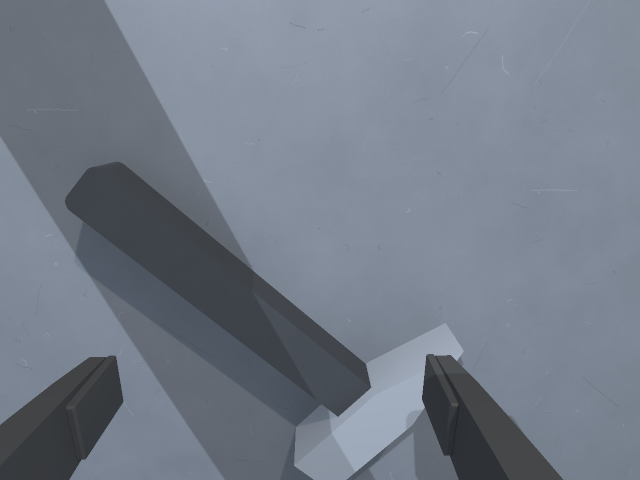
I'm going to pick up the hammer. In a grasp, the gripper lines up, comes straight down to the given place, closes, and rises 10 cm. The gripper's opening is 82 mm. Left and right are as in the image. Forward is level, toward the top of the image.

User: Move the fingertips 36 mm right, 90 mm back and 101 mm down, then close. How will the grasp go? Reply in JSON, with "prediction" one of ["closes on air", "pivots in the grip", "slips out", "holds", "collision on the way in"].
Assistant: {"prediction": "holds"}

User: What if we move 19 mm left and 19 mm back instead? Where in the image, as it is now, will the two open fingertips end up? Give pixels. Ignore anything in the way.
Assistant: [63, 437] and [352, 435]

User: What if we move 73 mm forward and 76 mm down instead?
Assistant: [180, 100] and [386, 102]

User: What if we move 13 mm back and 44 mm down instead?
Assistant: [177, 335] and [390, 334]
